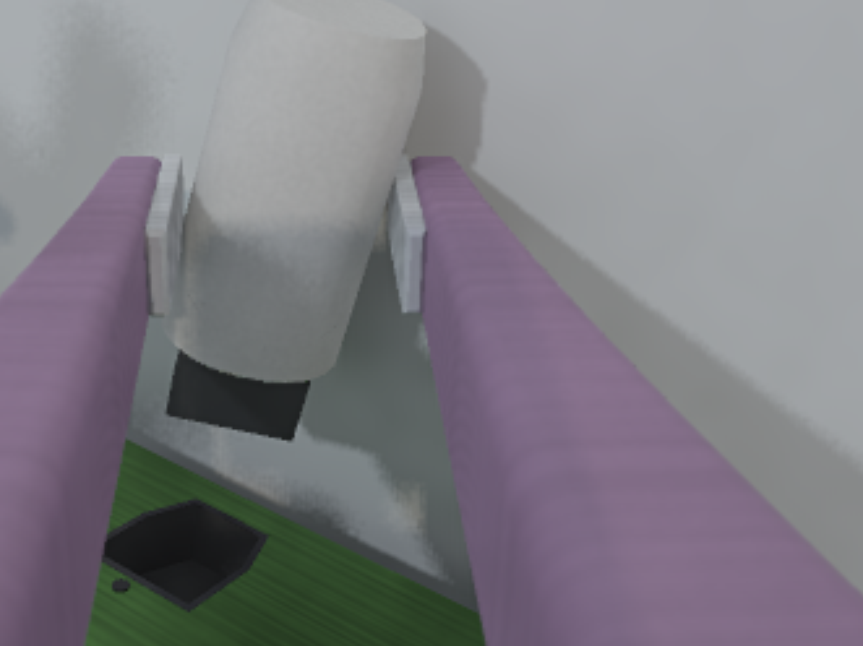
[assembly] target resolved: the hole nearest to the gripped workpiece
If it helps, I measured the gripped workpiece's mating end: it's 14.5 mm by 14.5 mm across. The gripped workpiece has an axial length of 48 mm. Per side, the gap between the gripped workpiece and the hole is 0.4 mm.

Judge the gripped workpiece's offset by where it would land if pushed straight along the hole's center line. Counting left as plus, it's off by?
-4 mm

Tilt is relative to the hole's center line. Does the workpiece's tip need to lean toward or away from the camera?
It needs to lean toward the camera.

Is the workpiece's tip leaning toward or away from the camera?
It's leaning away from the camera.

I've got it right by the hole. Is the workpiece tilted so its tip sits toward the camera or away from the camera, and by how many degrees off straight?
Tip away from the camera, 6.5°

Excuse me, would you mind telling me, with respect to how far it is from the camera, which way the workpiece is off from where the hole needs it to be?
Too far from the camera

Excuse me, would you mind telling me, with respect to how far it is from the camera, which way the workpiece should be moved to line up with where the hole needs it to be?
Nearer the camera

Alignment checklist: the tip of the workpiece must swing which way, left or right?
right

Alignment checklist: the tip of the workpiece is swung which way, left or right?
left

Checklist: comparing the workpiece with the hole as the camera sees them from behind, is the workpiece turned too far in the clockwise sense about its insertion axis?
No

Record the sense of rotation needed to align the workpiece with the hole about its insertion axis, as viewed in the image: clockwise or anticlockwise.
clockwise
